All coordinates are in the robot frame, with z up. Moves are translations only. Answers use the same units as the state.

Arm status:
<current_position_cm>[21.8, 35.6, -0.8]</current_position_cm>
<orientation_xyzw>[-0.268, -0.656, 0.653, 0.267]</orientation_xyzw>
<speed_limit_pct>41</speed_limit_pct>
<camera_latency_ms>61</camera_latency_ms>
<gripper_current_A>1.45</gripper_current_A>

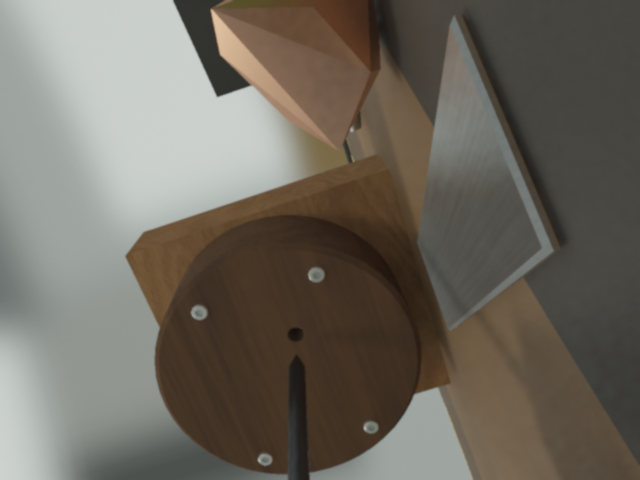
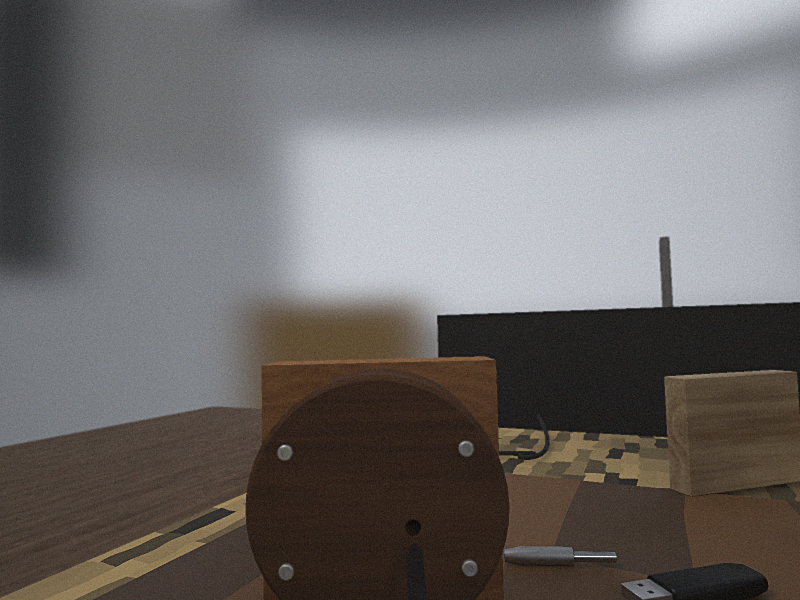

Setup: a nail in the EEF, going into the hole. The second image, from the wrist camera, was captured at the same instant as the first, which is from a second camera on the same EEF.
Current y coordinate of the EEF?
35.6 cm
